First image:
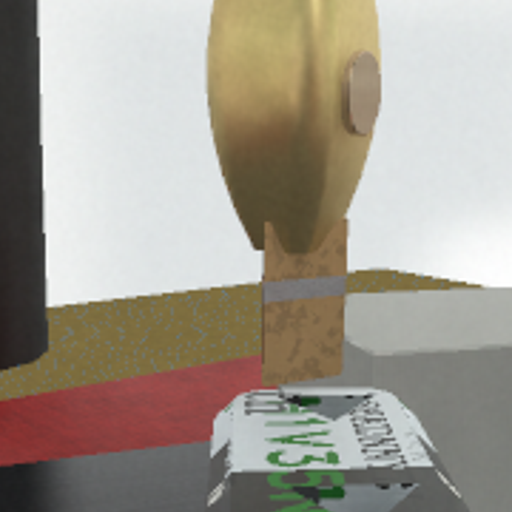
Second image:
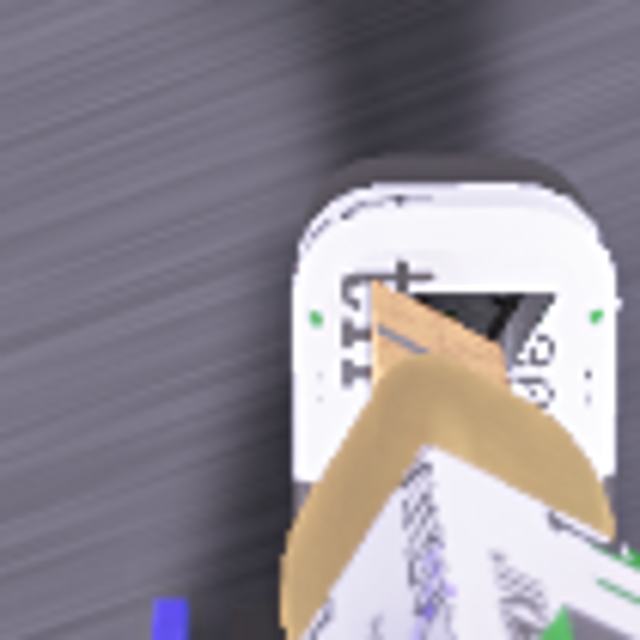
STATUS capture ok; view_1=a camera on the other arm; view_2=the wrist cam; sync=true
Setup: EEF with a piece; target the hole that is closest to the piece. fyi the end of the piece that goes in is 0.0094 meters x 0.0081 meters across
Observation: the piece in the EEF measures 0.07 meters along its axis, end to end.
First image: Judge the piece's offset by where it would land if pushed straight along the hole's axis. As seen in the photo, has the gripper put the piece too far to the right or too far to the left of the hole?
It has put it too far to the left.
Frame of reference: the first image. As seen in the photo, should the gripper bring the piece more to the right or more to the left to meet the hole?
It should bring it more to the right.
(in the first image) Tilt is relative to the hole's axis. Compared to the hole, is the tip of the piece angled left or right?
Left.
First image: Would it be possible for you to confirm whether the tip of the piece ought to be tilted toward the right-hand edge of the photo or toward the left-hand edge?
It ought to be tilted toward the right-hand edge.
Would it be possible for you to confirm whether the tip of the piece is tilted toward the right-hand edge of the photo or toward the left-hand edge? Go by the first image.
It is tilted toward the left-hand edge.
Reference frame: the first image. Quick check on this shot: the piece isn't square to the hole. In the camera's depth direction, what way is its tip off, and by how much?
Away from the camera, 1.7°
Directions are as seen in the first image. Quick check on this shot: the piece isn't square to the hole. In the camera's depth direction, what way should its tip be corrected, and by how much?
Toward the camera, 1.7°
